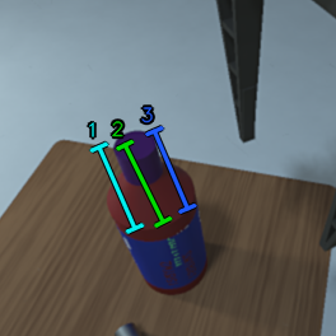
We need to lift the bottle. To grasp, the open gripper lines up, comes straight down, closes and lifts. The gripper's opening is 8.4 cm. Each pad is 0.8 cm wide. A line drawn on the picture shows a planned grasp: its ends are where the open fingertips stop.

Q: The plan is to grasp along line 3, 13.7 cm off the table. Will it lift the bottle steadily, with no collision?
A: No
